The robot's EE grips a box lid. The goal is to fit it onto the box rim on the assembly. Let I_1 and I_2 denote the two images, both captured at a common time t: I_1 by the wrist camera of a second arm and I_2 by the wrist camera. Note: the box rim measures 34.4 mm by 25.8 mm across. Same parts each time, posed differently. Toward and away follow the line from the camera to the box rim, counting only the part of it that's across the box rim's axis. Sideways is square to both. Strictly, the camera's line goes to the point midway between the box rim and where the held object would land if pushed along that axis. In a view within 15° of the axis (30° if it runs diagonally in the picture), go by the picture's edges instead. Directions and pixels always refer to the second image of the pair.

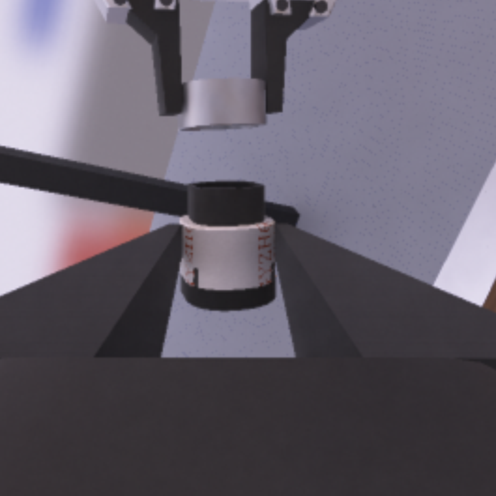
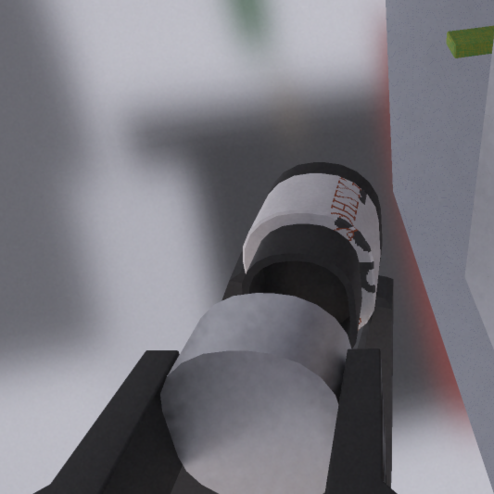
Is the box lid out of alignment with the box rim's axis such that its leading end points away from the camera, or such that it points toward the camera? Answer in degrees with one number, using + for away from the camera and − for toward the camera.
1

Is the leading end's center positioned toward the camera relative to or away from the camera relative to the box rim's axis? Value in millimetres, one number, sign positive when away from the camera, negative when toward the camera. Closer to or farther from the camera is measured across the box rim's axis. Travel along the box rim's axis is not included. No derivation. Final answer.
-2.6

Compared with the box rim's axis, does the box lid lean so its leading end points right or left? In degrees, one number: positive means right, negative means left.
1

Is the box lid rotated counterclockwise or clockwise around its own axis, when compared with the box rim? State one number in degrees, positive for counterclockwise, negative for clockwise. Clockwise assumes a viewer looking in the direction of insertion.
0
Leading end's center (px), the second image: [278, 371]

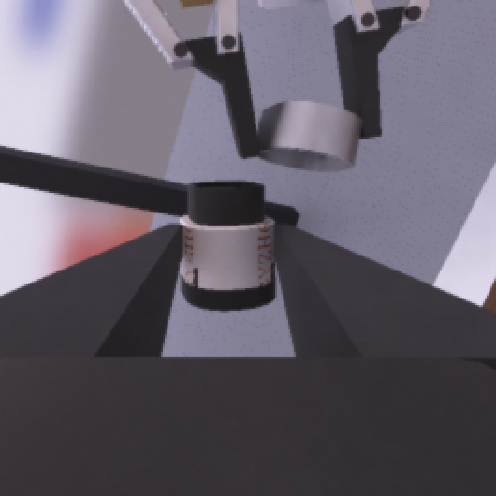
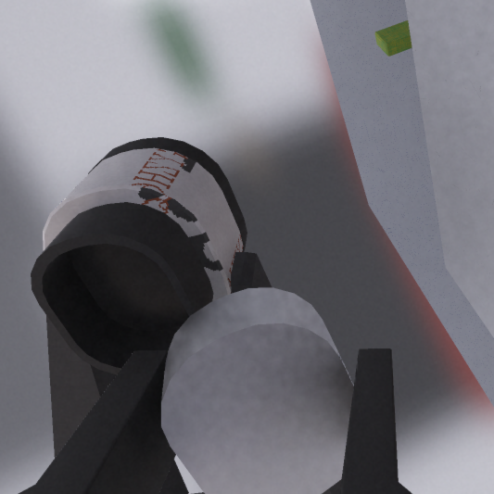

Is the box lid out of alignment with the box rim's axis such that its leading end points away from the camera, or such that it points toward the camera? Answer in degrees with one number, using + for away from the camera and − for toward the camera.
15

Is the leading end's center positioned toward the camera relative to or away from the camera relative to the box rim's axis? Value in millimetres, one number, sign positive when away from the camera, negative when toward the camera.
1.0

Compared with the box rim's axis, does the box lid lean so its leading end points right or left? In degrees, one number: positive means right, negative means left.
-8

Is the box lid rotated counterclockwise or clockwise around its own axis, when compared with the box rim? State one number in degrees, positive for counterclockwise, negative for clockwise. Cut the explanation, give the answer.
5
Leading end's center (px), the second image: [263, 376]

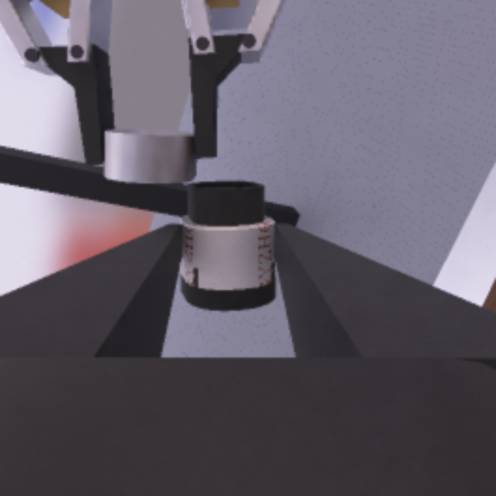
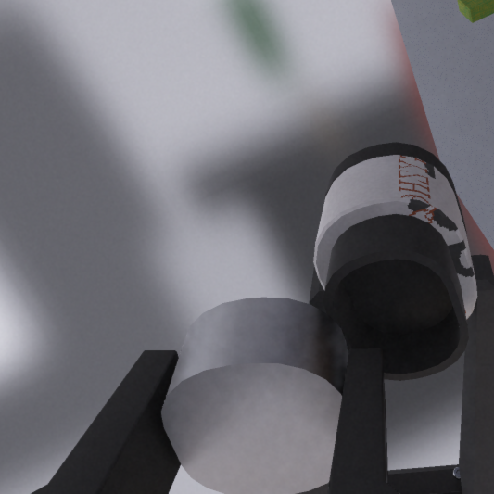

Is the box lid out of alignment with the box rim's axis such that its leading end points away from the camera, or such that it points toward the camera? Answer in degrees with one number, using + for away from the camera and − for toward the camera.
-2

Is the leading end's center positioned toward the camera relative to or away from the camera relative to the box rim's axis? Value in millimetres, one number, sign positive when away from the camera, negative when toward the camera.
12.3

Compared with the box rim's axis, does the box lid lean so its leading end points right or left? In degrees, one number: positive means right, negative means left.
-5

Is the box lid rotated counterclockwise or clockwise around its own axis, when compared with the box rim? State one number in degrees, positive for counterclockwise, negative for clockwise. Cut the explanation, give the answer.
-16
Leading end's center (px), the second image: [272, 369]

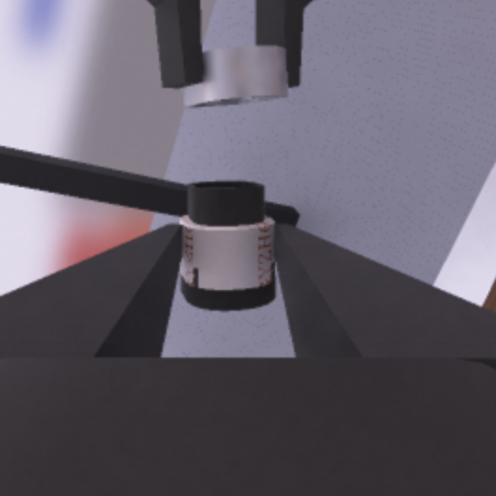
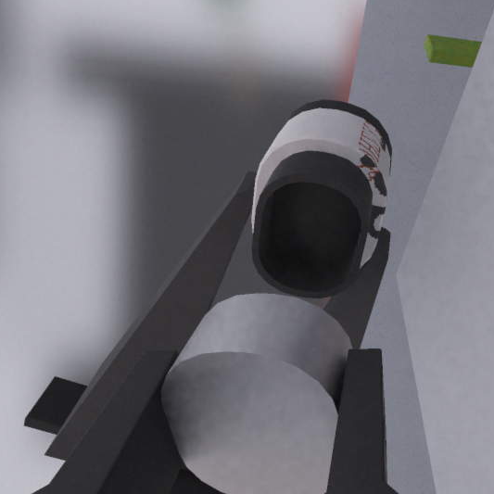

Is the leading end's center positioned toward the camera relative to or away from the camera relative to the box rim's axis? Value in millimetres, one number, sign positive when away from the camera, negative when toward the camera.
12.5

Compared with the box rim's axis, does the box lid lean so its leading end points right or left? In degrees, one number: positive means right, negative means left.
4

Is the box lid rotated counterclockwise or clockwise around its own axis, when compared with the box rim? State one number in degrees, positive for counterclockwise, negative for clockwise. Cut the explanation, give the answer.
14
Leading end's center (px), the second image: [280, 370]
